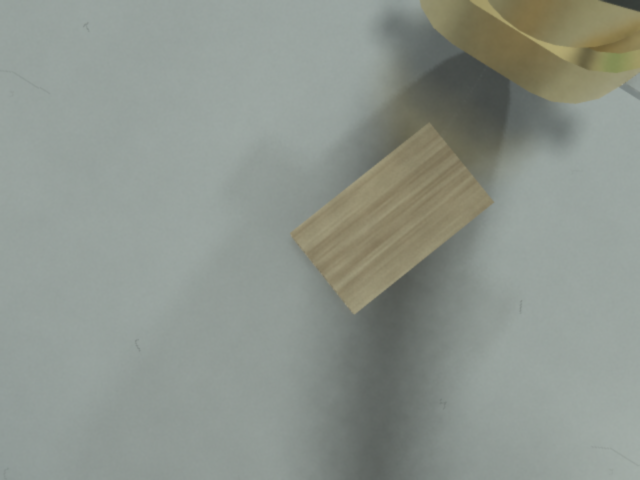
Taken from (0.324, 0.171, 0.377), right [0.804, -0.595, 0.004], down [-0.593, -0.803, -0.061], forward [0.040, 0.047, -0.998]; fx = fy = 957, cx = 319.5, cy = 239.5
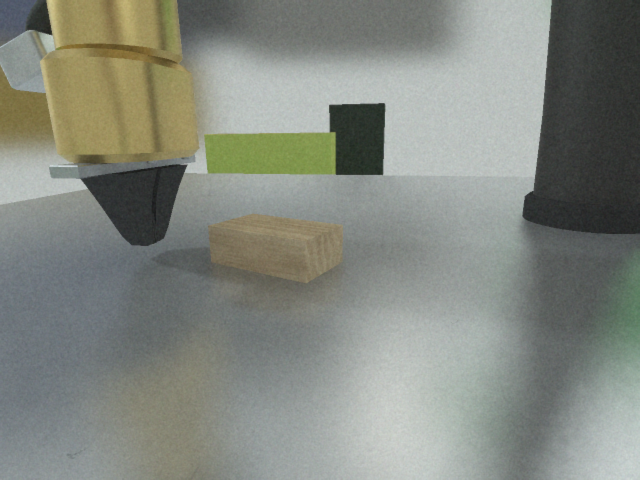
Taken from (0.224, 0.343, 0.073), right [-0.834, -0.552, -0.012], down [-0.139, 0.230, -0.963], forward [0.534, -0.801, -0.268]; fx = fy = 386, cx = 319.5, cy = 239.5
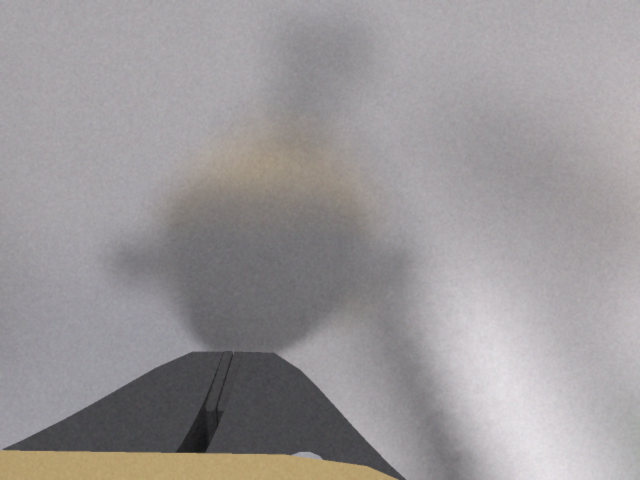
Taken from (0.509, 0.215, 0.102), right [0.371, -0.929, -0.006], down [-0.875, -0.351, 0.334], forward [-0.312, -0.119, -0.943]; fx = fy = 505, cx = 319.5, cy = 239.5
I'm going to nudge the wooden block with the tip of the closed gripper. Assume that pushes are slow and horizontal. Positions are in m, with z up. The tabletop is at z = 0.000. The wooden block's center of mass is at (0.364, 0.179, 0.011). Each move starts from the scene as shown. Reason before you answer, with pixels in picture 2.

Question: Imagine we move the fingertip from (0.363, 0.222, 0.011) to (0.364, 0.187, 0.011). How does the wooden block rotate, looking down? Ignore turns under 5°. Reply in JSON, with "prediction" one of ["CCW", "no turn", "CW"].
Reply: Center of mass: (275, 243)
Path: (220, 264) to (267, 246)
The line of the push goes through the center of mass.
That leaves almost no lever to turn it.
Answer: {"prediction": "no turn"}

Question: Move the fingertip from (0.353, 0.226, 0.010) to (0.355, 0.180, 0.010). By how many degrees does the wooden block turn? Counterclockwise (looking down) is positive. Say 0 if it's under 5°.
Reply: Center of mass: (275, 243)
Path: (228, 273) to (287, 248)
Looking along the push, its line passes 0.010 m right of the center of mass.
Pushing on the right turns it counterclockwise.
Answer: 30

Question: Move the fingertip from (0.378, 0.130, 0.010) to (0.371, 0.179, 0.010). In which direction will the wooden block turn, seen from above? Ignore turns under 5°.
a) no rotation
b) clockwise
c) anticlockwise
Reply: Center of mass: (275, 243)
Path: (305, 225) to (266, 244)
Looking along the push, its line passes 0.007 m right of the center of mass.
Pushing on the right turns it counterclockwise.
Answer: c

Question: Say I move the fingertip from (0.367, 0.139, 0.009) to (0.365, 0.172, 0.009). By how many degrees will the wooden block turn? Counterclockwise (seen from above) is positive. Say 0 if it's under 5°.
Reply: Center of mass: (275, 243)
Path: (311, 232) to (282, 244)
The line of the push goes through the center of mass.
That leaves almost no lever to turn it.
Answer: 0
